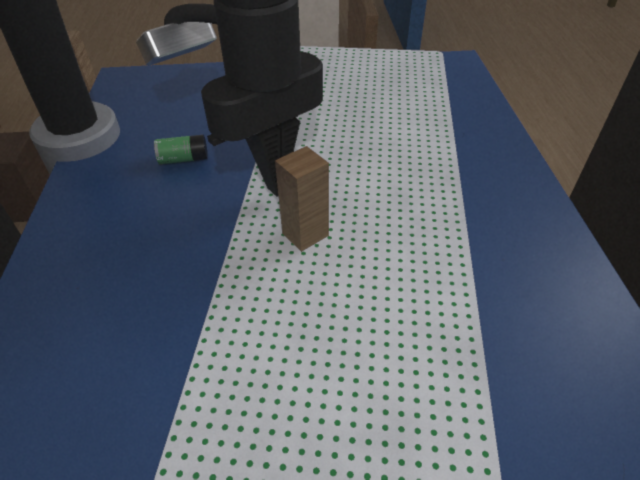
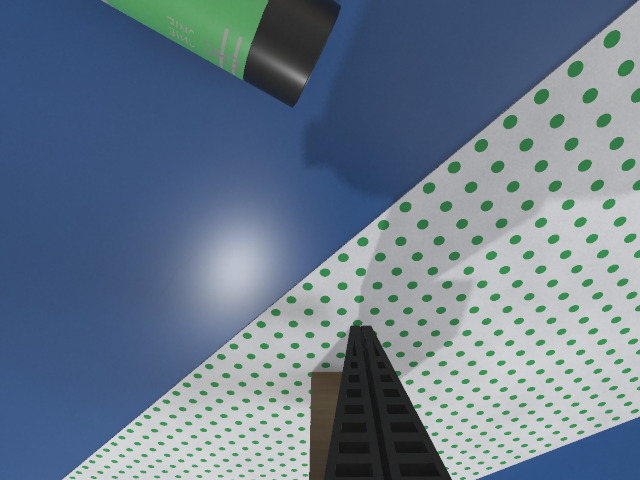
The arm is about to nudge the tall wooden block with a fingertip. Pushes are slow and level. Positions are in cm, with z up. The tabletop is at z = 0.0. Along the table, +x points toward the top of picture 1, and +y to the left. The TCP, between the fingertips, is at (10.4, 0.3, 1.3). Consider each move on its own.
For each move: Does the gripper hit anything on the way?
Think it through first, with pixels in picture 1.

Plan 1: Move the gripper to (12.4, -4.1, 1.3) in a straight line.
Path of the gripper's tip: (275, 190) to (321, 177)
Height above the table: 1.3 cm to 1.3 cm
Nothing is in the way.
Answer: No.

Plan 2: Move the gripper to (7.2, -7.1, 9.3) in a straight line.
Path of the gripper's tip: (275, 190) to (358, 139)
Height above the table: 1.3 cm to 9.3 cm
After 4.2 cm, a finger hits the tall wooden block at (299, 148).
Answer: Yes.

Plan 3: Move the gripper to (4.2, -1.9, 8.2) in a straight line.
Path of the gripper's tip: (275, 190) to (292, 175)
Height above the table: 1.3 cm to 8.2 cm
After 4.0 cm, a finger hits the tall wooden block at (285, 155).
Answer: Yes.
